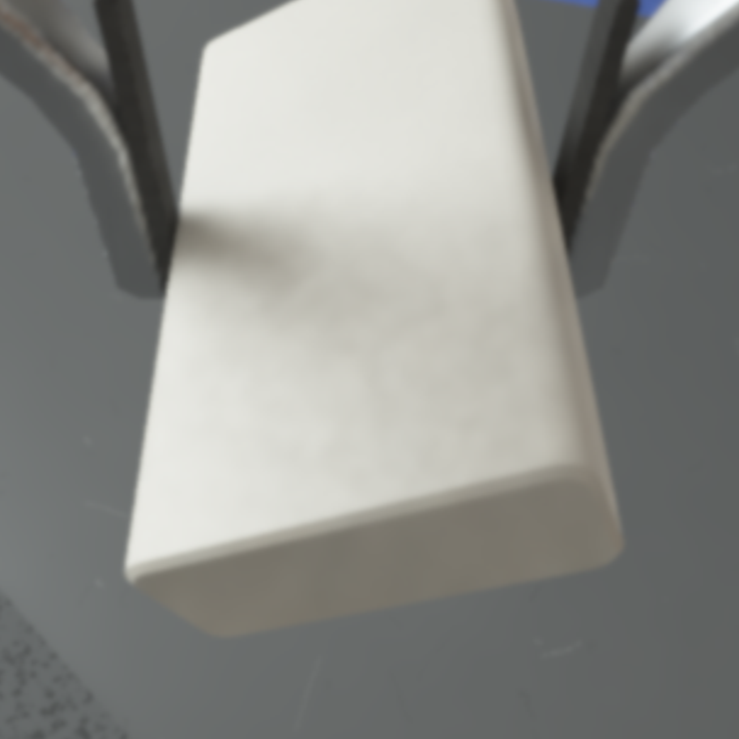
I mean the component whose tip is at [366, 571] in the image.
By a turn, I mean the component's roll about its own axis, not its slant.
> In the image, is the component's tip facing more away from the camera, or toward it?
toward
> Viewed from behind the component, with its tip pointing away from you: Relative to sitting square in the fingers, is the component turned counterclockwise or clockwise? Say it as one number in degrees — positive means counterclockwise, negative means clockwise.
-25
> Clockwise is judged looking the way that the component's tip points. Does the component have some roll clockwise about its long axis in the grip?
yes
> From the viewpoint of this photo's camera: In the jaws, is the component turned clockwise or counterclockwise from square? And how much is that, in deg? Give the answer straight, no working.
counterclockwise, 25°
